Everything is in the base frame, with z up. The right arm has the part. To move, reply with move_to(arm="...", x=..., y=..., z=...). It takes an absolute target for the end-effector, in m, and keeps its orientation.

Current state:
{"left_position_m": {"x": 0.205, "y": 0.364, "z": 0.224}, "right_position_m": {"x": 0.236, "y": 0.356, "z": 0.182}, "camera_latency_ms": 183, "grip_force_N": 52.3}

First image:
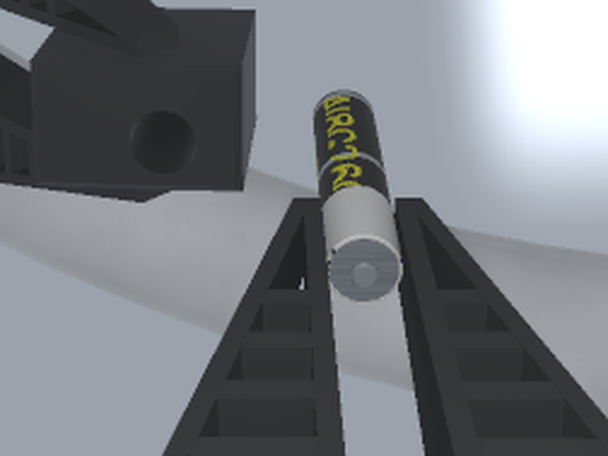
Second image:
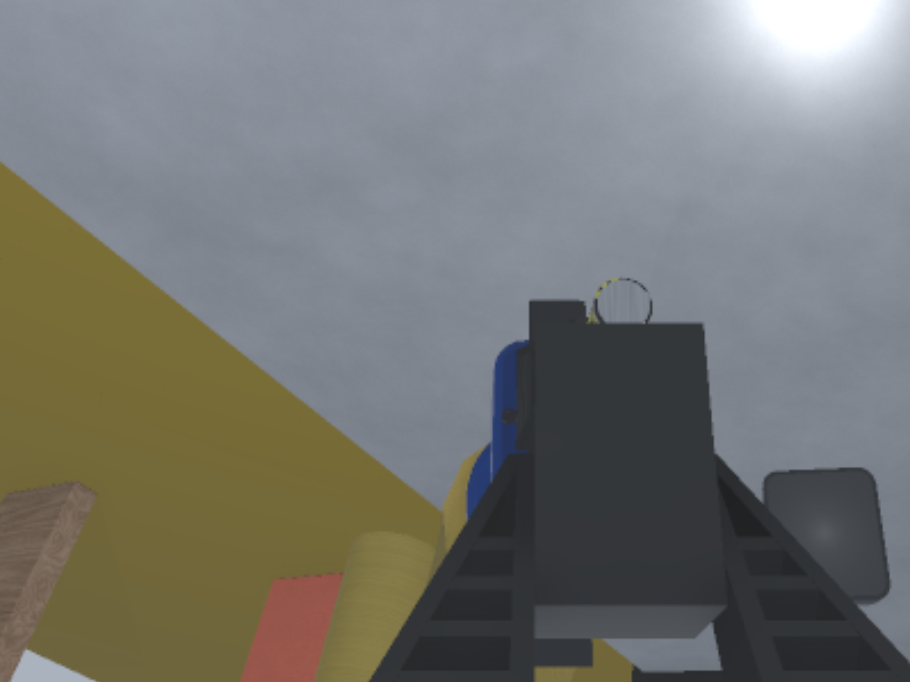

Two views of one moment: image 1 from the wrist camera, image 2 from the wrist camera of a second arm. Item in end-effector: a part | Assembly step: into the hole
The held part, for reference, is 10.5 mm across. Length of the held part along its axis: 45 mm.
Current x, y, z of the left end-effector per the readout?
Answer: {"x": 0.205, "y": 0.364, "z": 0.224}
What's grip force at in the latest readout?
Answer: 52.3 N
